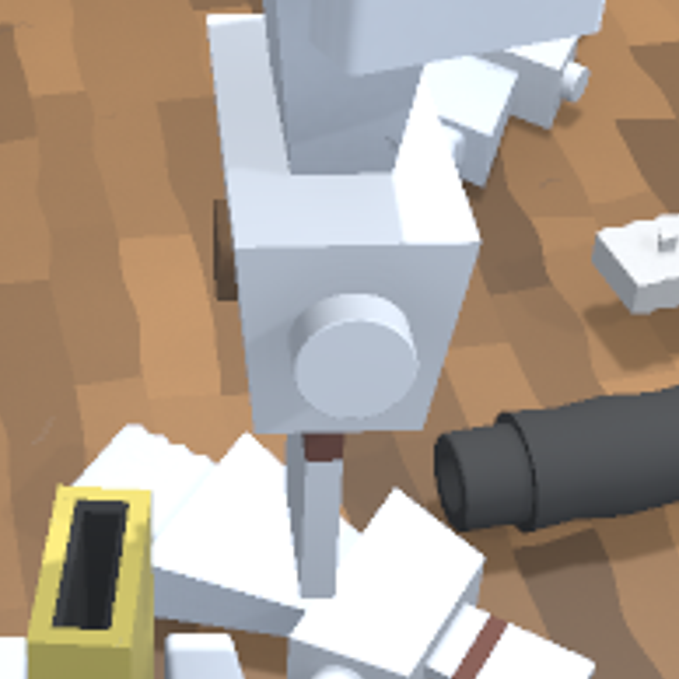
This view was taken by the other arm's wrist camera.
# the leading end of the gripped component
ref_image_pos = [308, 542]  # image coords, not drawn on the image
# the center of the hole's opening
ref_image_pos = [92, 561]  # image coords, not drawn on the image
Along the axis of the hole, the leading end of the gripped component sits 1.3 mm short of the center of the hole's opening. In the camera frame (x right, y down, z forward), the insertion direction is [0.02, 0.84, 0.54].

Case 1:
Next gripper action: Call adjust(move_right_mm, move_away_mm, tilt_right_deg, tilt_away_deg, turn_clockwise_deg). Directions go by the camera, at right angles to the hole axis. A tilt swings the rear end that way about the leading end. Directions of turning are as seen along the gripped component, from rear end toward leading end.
adjust(-14.0, -0.5, 0, 0, 6)
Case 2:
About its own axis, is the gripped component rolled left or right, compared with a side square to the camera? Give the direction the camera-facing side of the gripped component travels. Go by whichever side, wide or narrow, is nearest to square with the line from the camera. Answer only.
Right
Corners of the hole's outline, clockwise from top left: [83, 504], [120, 506], [102, 623], [61, 621]
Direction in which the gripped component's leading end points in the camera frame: [0.02, 0.84, 0.54]
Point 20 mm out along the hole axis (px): [81, 304]
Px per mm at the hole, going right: 15.4
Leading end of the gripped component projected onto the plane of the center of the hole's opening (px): [308, 558]
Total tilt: 0°
